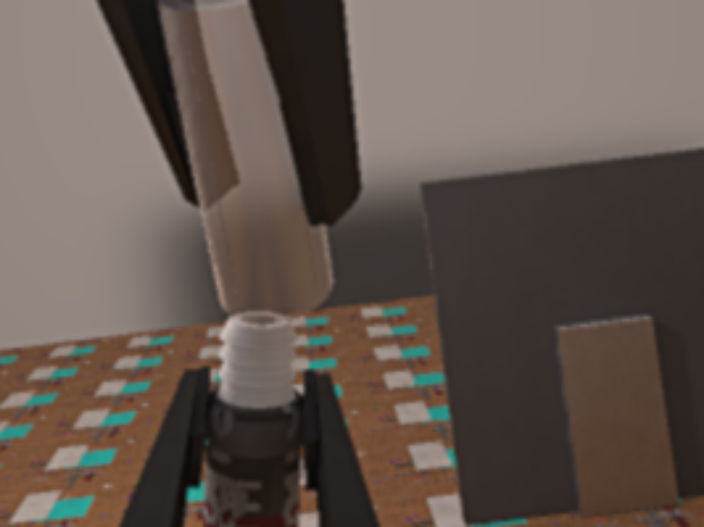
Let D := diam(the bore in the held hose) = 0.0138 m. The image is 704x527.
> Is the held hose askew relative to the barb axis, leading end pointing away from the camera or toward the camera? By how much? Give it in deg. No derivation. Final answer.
away, 23°
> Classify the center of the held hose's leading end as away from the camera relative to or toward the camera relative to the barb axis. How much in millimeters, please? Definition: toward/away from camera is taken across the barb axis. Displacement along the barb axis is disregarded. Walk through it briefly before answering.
Leading end at (276, 287), barb at (259, 319)
Gap along the axis ≈ 6.5 mm
Pushed straight on, it lands at (275, 326)
Its miss has a component of 6.5 px toward the camera
Scale that way ≈ 1.54 px/mm
Offset = 6.5 / 1.54 = 4.2 mm
Answer: toward, 4.2 mm
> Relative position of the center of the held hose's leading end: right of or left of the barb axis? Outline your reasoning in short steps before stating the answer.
Leading end at (276, 287), barb at (259, 319)
Gap along the axis ≈ 6.5 mm
Pushed straight on, it lands at (275, 326)
Its miss has a component of 15.6 px right
Scale that way ≈ 5.87 px/mm
Offset = 15.6 / 5.87 = 2.7 mm
Answer: right
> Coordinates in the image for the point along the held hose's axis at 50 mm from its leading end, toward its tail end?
(226, 11)
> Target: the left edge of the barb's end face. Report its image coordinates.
(229, 318)
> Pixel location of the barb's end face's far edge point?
(260, 312)
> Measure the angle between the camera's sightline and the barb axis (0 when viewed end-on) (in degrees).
76°
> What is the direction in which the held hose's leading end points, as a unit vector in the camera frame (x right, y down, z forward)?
[0.14, 0.93, 0.35]
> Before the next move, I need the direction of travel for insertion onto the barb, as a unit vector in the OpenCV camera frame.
[-0.04, 1.00, -0.05]
